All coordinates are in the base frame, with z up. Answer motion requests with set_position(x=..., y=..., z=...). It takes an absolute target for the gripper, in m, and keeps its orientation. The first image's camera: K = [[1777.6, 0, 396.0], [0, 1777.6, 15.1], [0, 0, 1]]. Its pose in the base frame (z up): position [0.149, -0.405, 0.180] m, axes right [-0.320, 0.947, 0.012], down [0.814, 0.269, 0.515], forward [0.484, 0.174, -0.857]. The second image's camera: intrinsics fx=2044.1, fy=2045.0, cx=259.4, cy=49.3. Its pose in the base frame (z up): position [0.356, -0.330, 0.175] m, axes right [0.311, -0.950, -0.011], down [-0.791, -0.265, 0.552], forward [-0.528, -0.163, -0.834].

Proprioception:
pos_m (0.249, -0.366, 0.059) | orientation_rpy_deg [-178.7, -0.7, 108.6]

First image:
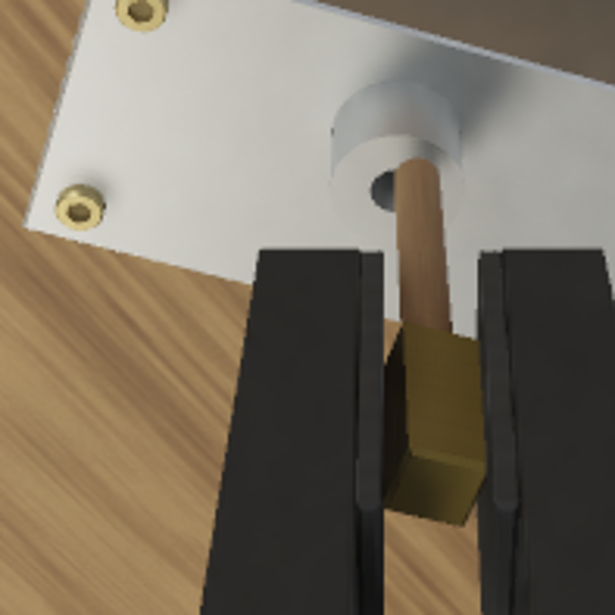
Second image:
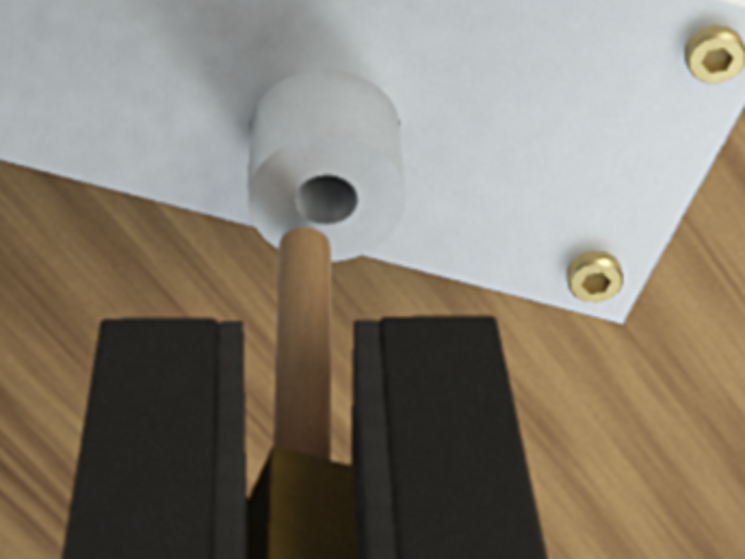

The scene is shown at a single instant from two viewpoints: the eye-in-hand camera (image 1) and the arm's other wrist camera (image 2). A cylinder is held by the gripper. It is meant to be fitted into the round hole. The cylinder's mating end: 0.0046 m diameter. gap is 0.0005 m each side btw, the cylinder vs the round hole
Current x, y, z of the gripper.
(0.249, -0.366, 0.059)
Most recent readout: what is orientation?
[-178.7, -0.7, 108.6]
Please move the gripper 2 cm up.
set_position(x=0.249, y=-0.366, z=0.079)
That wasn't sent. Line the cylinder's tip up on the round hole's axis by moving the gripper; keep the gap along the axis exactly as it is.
set_position(x=0.253, y=-0.367, z=0.059)
